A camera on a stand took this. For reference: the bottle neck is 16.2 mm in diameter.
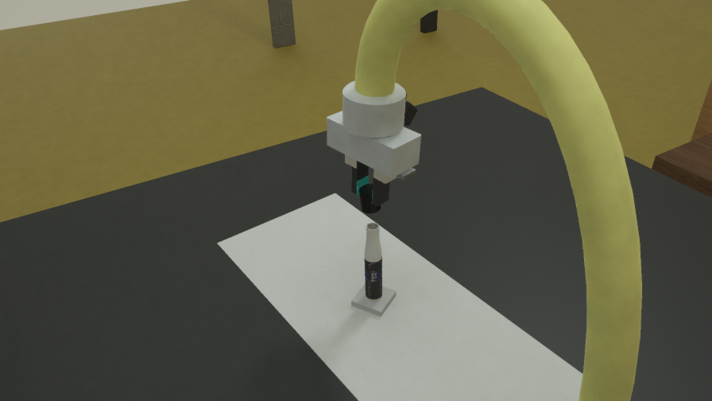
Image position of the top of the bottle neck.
(372, 226)
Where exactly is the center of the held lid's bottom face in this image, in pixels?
(371, 207)
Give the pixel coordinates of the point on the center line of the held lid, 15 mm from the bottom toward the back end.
(369, 197)
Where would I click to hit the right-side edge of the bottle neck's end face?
(379, 226)
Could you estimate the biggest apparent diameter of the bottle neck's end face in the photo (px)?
13
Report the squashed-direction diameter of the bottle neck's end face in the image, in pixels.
8
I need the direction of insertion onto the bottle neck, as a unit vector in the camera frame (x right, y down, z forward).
[0.03, 0.83, 0.55]
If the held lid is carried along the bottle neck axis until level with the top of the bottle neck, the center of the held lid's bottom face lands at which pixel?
(371, 224)
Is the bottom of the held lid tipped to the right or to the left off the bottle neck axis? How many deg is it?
4.3° right
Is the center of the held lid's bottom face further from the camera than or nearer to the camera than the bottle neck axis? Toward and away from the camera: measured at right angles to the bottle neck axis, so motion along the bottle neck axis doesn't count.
further
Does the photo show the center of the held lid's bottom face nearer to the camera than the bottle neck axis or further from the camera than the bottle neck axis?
further
